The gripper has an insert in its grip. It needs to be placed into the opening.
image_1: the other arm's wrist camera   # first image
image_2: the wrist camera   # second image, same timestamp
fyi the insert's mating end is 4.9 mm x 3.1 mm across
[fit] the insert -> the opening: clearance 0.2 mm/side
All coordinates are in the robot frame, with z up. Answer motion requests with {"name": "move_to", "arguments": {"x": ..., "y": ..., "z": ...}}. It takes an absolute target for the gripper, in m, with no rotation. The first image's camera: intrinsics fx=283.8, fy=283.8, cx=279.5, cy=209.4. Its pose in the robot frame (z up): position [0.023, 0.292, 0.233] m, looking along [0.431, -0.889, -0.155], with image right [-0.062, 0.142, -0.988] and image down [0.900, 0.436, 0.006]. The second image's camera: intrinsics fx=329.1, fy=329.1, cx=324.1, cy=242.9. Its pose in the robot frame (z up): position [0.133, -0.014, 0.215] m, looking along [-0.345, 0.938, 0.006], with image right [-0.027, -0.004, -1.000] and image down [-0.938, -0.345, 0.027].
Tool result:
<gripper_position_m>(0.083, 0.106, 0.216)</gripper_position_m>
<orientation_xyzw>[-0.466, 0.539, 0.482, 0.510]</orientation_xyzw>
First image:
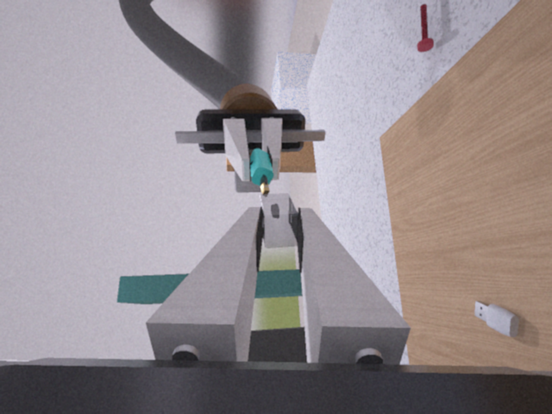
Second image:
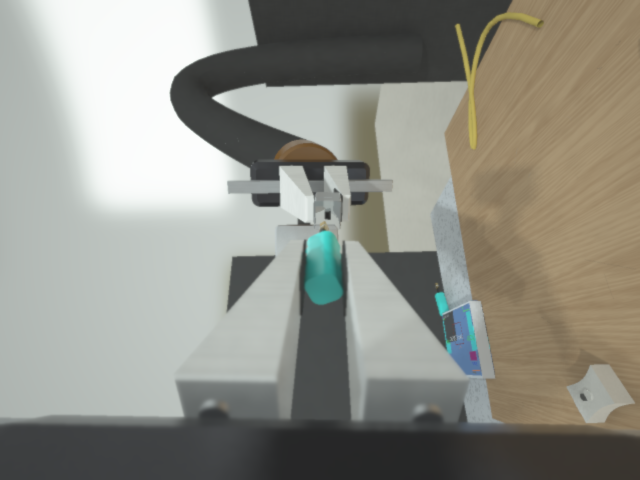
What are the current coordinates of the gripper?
(0.083, 0.106, 0.216)

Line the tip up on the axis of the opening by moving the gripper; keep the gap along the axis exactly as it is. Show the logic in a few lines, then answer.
Now at (0.083, 0.106, 0.216)
Move by (-0.001, 0.000, -0.002)
x: 0.083 - 0.001 = 0.082
y: 0.106 + 0.000 = 0.106
z: 0.216 - 0.002 = 0.214
Answer: {"name": "move_to", "arguments": {"x": 0.082, "y": 0.106, "z": 0.214}}
